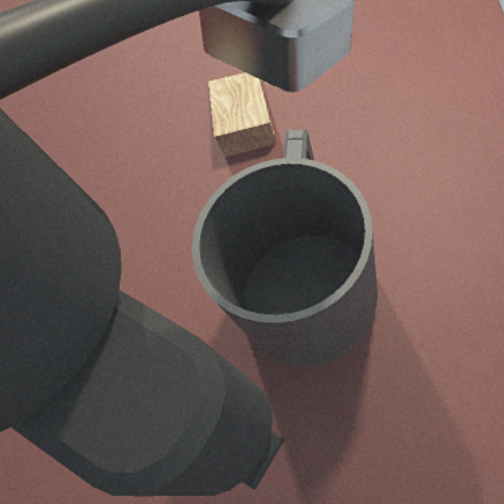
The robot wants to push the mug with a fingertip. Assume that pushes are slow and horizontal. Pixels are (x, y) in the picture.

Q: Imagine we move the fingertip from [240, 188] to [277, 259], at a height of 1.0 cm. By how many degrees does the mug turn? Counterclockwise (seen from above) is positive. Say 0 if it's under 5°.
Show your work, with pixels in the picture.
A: In the picture, it goes mostly down.
The center of mass is at [300, 263]. Projected to the push's height, it's at [307, 280].
The push's line passes left of the center of mass.
Pushing down, left of the center of mass, turns it counterclockwise.
Answer: 9
